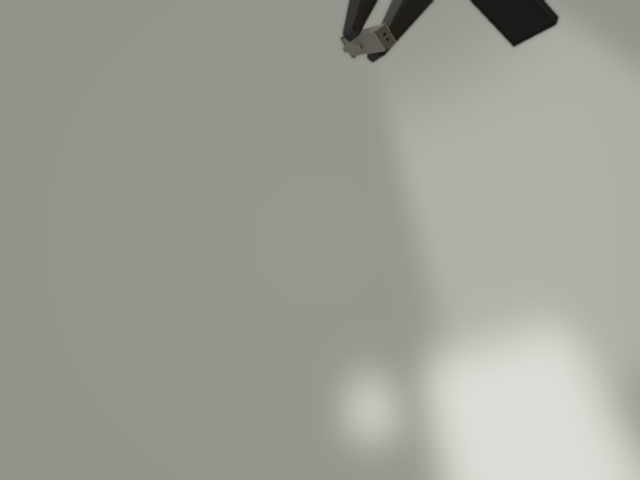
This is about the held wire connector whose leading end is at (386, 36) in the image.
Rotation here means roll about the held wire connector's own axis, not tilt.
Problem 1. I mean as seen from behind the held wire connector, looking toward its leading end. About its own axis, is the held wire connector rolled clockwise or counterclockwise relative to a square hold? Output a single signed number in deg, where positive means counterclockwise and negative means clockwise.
16

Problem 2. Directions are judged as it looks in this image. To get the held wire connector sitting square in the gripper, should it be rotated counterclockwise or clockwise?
counterclockwise

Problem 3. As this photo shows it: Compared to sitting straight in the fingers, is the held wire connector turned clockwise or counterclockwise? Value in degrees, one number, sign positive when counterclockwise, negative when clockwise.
-16
